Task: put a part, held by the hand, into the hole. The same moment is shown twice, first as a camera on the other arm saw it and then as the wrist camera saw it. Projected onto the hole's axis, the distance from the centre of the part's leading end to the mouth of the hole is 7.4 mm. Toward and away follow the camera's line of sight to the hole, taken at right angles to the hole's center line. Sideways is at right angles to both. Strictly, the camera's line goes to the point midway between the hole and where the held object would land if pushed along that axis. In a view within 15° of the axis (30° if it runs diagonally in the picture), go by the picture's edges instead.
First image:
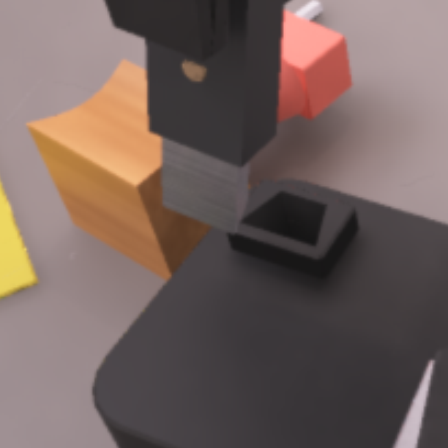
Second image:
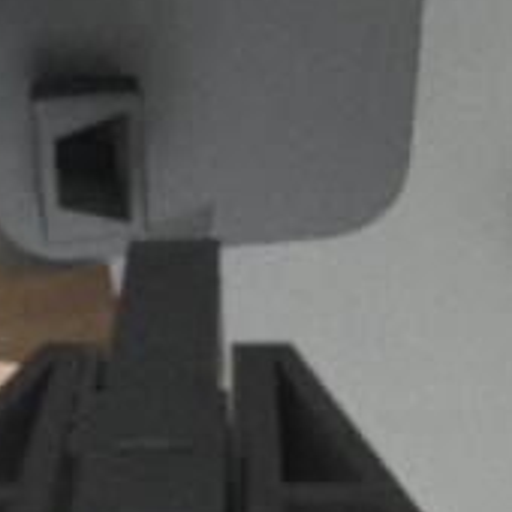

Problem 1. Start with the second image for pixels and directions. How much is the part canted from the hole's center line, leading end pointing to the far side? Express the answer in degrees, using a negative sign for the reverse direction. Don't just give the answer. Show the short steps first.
If it were straight, the part would be seen about 31° from end-on
It's seen about 22° from end-on
Its rear end leans 31 - 22 = 9° to the near side, so its leading end points to the far side
So: 9

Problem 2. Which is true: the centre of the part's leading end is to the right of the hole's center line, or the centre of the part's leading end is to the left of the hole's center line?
Right

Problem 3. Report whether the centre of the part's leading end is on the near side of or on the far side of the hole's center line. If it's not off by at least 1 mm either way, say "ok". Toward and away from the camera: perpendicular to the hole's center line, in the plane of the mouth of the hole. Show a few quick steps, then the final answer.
The second image: leading end at [182, 253], hole at [93, 171]
The first image: leading end at [212, 208], hole at [290, 215]
Let g be the gap along the axis, d the offset away from the second image's camera, and s the offset to the right in the second image
s ≈ 6.4 mm
In the second image it looks 10.2 mm out along the axis: 0.45 g + 0.89 d - 0.04 s = 10.2
In the first image it looks 3.6 mm out along the axis: 0.68 g + 0.33 d - 0.65 s = 3.6
Solving: g = 7.6 mm, d = 7.9 mm
So: Far side

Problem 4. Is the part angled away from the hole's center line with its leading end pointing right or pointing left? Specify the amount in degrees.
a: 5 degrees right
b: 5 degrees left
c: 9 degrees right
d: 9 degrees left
c
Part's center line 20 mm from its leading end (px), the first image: [214, 90]
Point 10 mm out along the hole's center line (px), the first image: [279, 169]
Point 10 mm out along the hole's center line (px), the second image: [104, 216]
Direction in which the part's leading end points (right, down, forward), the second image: [0.00, -0.45, 0.89]
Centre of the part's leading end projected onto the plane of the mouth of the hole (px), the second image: [171, 219]
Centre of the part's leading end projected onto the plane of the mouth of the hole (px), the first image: [223, 242]

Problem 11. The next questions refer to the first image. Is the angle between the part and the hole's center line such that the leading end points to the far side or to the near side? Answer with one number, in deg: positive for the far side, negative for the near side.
-4

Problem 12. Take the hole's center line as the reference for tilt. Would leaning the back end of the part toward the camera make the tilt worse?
No
